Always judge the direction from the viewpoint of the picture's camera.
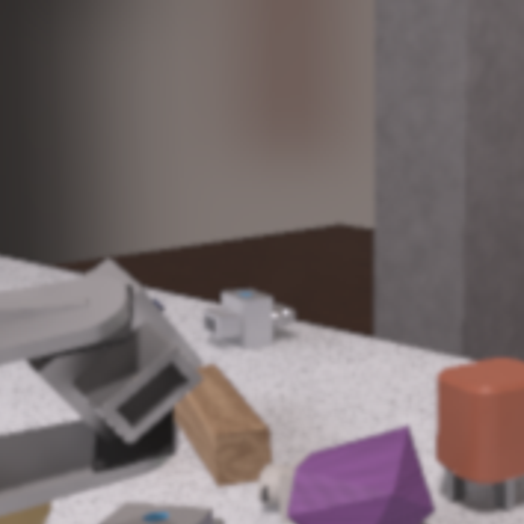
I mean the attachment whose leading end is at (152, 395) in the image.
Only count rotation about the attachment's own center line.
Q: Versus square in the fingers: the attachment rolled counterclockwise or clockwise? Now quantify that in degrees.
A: 16° counterclockwise
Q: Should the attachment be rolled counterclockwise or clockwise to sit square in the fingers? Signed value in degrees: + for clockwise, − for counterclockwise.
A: +16
